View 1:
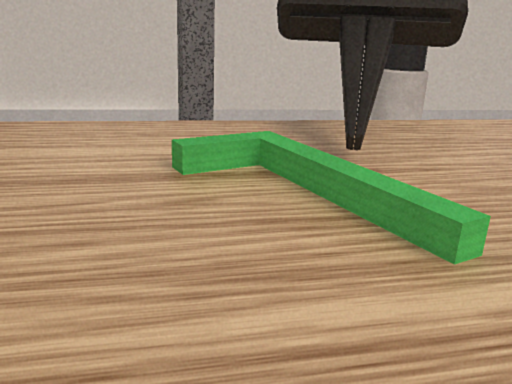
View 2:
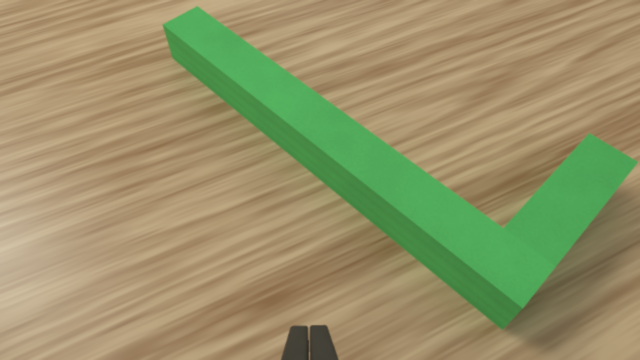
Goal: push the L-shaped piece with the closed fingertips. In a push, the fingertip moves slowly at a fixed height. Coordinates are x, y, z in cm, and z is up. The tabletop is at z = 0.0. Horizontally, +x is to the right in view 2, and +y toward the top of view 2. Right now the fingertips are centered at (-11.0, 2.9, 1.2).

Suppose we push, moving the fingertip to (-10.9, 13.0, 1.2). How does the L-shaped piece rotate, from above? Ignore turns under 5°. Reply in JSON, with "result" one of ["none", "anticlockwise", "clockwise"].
{"result": "clockwise"}
